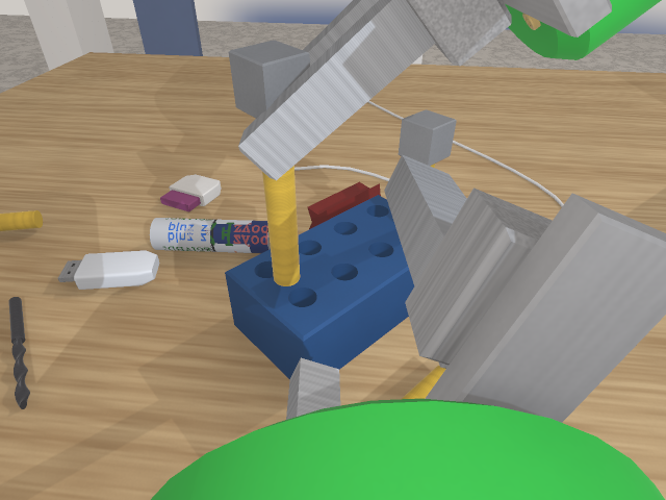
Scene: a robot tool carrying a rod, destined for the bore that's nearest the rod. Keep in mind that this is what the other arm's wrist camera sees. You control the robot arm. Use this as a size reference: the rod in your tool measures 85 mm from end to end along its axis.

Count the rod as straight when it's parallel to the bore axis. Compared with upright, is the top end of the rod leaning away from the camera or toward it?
toward
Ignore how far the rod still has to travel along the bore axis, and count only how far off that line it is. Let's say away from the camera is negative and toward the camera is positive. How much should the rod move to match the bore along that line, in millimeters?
+5.5 mm
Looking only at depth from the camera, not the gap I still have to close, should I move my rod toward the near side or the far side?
Toward the near side.
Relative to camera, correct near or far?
Near
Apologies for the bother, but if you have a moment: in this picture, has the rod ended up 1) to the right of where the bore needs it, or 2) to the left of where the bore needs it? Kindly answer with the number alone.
2
